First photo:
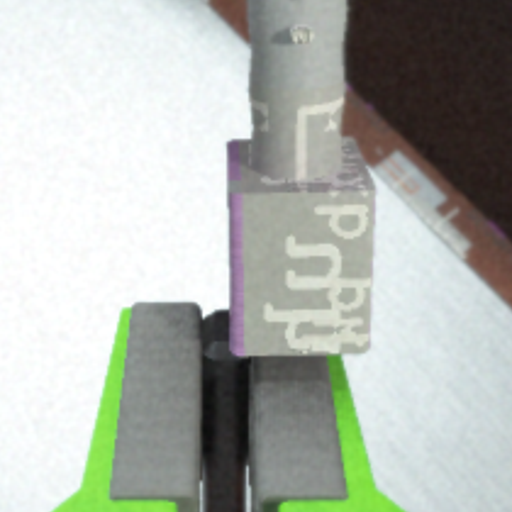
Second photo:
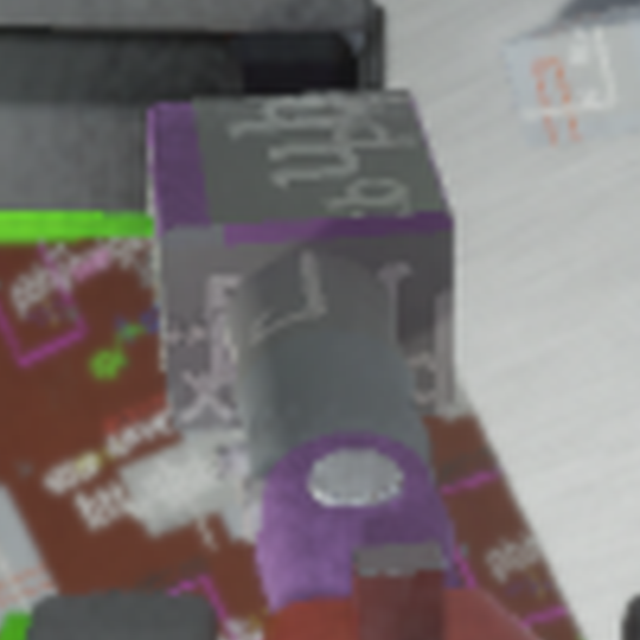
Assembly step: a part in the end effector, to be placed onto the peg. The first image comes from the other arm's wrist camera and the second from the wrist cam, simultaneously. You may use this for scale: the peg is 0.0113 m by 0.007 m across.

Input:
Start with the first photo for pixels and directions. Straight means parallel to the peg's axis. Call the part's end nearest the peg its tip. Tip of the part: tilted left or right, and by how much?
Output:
Right by 2°
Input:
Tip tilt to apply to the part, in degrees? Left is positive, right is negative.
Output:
+2°
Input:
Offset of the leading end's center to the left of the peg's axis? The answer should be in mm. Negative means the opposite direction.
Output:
-9.7
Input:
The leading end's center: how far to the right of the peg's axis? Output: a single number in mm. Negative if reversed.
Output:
9.7
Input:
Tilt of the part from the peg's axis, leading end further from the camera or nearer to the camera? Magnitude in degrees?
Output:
nearer, 9°
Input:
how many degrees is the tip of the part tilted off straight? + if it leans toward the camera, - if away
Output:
+9°
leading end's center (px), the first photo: [294, 316]
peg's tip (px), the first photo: [225, 325]
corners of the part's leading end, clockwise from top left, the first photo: [228, 282], [349, 280], [371, 355], [230, 358]
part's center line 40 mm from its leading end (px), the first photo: [296, 33]
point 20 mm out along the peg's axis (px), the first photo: [226, 203]
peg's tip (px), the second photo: [289, 79]
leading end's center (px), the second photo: [283, 192]
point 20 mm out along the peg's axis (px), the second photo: [274, 192]
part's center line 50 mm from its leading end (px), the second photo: [350, 521]
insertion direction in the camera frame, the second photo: [0.01, -0.52, 0.85]
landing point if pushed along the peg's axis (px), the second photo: [285, 181]
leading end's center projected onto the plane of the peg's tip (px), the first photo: [293, 327]
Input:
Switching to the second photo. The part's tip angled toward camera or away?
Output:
away
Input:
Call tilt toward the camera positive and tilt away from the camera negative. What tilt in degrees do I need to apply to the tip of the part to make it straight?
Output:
+3°
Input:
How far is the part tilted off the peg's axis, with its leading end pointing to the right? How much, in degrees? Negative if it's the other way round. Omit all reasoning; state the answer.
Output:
-8
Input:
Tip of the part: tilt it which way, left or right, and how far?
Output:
8° to the right
